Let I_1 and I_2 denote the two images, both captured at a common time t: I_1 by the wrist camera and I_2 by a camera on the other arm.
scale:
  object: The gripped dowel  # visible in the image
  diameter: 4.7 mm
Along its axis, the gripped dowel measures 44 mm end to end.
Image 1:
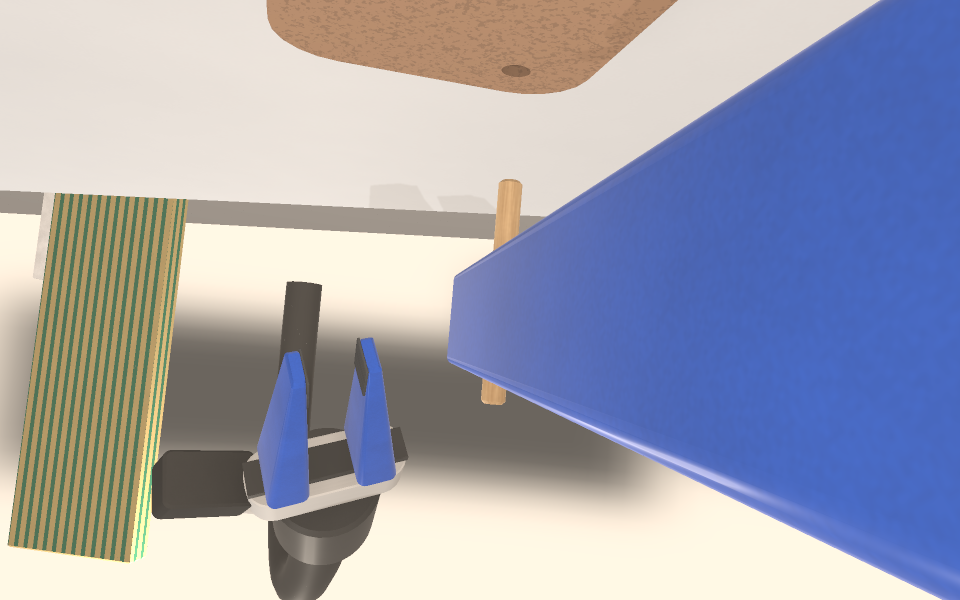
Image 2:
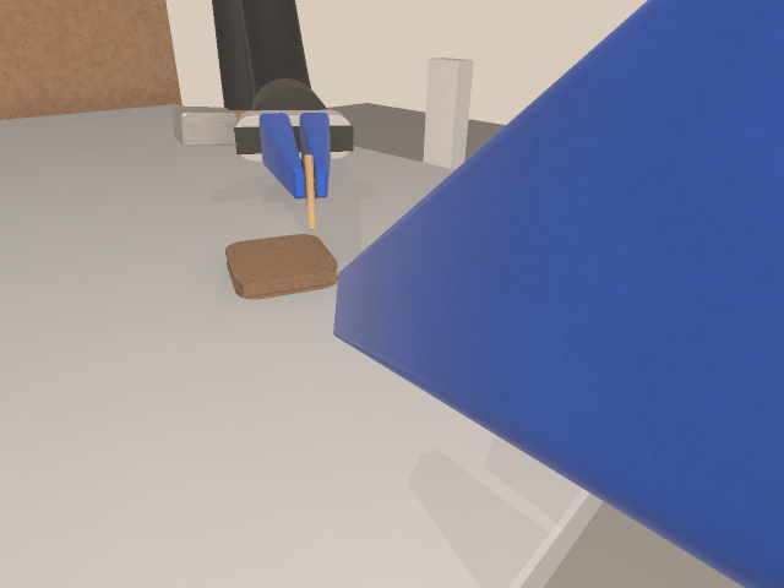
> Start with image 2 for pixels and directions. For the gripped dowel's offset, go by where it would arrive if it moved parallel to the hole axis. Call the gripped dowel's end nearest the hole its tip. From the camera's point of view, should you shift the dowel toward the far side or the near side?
The near side
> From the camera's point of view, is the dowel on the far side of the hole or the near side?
The far side
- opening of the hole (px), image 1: (516, 71)
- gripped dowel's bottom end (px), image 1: (510, 181)
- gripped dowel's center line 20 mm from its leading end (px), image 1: (502, 281)
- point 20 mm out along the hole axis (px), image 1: (508, 167)
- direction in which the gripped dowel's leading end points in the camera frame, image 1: [0.08, -0.99, 0.08]
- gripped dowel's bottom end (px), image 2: (312, 228)
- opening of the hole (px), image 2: (314, 265)
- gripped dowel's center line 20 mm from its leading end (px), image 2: (310, 196)
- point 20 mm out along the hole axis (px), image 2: (312, 234)
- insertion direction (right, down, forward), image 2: [-0.02, 0.88, 0.47]
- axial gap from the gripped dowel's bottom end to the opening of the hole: 23 mm
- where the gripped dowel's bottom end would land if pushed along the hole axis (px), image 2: (314, 263)
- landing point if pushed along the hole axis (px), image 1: (519, 68)
